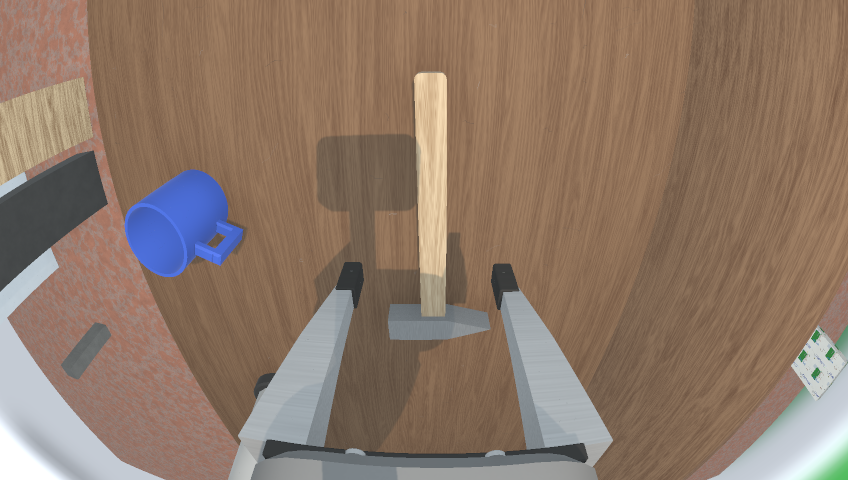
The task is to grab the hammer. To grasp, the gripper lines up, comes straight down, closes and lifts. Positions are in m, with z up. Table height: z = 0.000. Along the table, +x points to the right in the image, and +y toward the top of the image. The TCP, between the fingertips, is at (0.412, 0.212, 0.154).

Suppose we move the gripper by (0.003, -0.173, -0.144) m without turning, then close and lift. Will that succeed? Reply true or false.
false

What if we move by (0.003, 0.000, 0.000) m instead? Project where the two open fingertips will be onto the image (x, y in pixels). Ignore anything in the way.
(368, 271) and (496, 273)

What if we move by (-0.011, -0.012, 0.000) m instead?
(345, 290) and (469, 292)
